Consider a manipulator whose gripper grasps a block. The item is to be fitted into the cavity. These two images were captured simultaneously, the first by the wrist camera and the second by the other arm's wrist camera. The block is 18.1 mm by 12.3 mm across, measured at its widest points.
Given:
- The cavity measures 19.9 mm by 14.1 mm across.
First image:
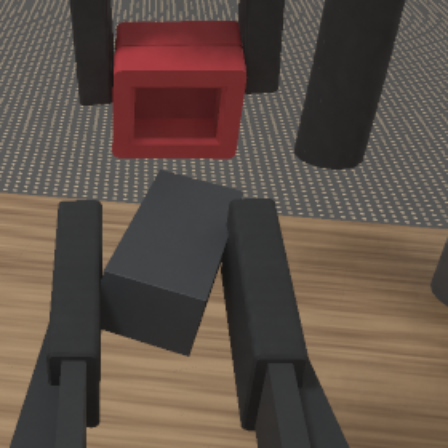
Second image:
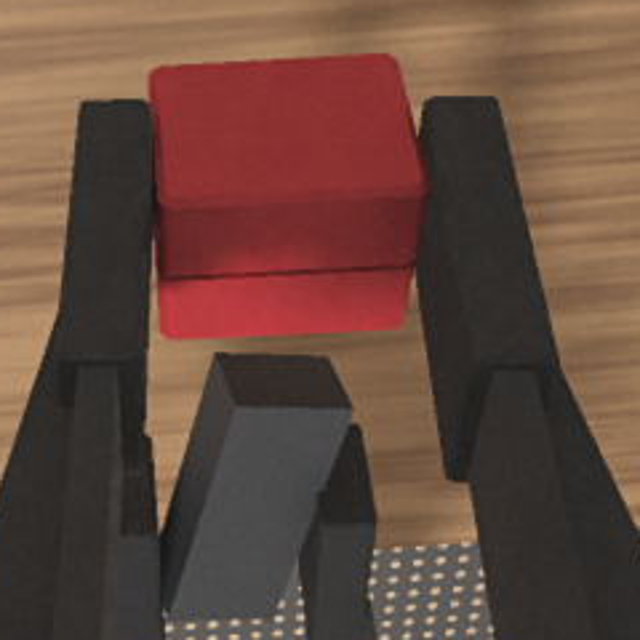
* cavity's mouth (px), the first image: (176, 116)
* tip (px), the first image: (194, 205)
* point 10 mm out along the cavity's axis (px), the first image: (177, 140)
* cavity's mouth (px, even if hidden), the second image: (272, 261)
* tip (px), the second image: (283, 380)
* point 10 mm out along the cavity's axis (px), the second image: (268, 311)
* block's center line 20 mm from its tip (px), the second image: (249, 479)
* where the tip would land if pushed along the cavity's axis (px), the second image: (296, 242)
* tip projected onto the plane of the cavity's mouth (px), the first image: (190, 127)

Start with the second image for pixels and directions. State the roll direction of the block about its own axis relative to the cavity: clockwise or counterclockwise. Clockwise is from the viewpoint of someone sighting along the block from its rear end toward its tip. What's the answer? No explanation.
clockwise

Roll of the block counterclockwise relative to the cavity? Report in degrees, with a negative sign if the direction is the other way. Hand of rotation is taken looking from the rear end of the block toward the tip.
-8

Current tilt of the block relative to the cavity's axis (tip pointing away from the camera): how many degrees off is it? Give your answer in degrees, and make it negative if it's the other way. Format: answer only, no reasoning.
16

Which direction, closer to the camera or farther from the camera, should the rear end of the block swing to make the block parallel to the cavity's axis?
farther

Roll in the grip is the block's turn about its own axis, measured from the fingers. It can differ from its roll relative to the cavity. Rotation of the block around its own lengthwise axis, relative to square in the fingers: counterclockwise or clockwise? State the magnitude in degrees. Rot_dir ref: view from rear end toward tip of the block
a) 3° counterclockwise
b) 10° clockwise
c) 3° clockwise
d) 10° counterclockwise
b

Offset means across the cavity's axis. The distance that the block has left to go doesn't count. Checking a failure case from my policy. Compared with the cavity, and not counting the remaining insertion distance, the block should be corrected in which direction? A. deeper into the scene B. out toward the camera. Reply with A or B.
B

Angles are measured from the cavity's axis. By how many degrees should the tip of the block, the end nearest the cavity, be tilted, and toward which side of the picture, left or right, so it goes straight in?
11° to the left

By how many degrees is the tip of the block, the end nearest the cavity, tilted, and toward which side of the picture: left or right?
11° to the right

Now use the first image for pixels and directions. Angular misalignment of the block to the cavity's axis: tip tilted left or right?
right
